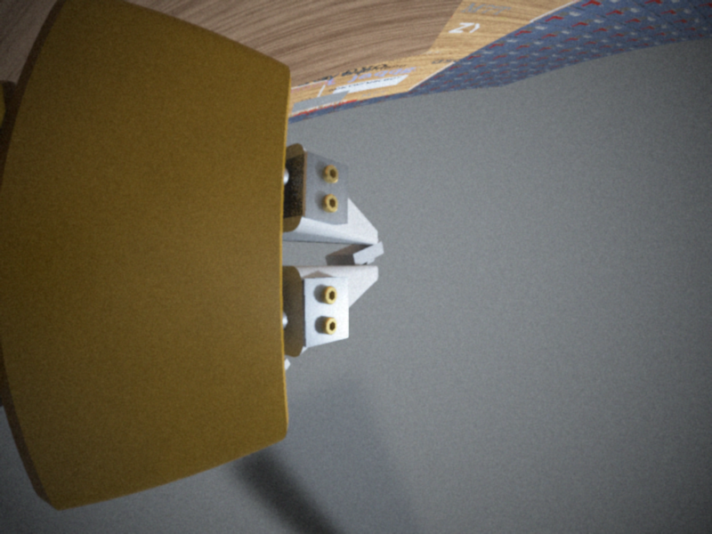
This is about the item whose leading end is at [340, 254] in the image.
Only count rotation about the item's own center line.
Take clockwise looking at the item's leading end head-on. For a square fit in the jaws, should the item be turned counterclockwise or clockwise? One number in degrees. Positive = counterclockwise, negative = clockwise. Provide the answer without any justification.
16.9
